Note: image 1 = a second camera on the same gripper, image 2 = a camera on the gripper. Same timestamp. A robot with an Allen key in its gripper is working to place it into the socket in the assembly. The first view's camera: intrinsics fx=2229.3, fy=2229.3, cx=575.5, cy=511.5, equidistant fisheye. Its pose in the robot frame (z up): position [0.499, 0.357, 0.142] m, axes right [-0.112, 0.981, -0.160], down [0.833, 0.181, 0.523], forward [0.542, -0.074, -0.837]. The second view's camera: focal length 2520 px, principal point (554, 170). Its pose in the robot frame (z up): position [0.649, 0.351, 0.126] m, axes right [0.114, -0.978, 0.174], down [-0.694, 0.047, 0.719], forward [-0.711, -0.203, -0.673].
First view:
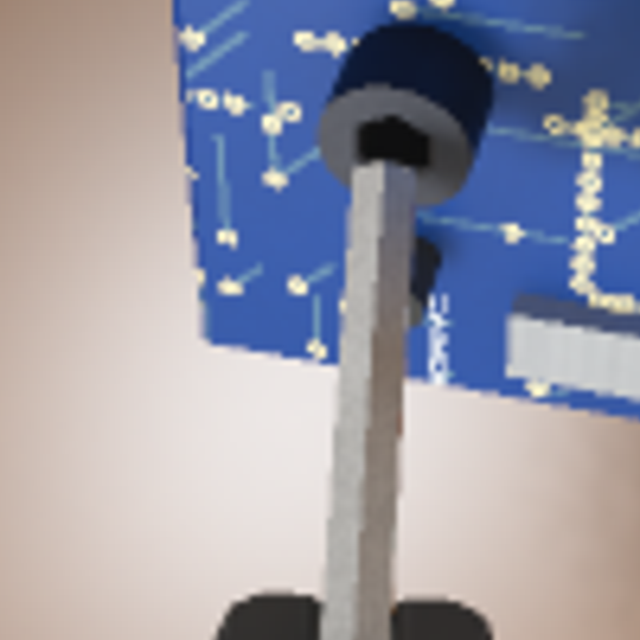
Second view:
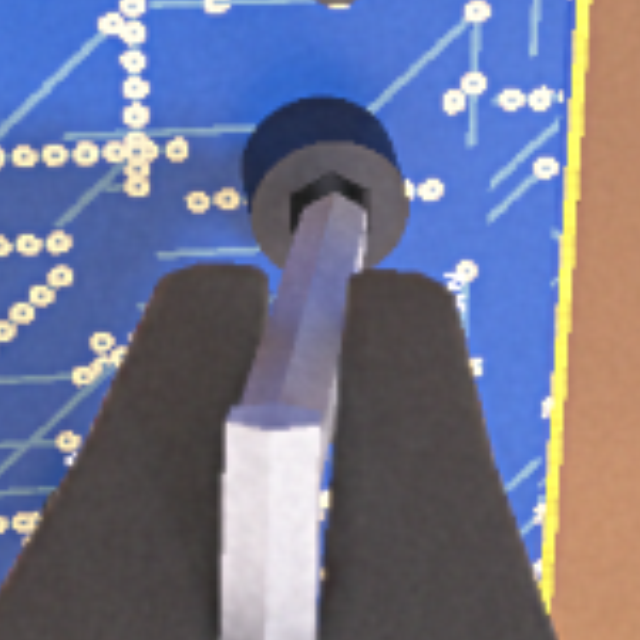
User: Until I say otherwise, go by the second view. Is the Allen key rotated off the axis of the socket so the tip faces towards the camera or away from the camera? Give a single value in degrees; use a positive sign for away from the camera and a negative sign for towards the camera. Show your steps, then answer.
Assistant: Tip at (334, 226)
30 mm back along its center line: (299, 367)
If it were straight, that would be at (421, 556)
The difference has a component of 189.6 px towards the camera
At about 19.06 px/mm, that's 189.6 / 19.06 = 9.9 mm
Its tail end leans asin(9.9 / 30) = 19° that way, so its tip points away from the camera
So: 19
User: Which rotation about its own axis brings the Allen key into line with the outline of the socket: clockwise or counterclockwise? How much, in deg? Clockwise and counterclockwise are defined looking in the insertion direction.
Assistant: Counterclockwise, 2 degrees
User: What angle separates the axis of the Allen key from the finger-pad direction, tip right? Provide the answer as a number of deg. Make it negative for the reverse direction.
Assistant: 0
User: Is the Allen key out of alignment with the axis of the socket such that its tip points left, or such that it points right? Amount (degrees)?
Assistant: Right, 6 degrees
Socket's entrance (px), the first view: (393, 149)
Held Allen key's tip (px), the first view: (385, 175)
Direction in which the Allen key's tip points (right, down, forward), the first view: [0.02, -0.93, 0.36]
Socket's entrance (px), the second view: (330, 213)
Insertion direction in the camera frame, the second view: [-0.20, -0.46, 0.86]
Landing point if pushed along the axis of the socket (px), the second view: (330, 209)
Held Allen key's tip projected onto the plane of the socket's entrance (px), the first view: (394, 152)
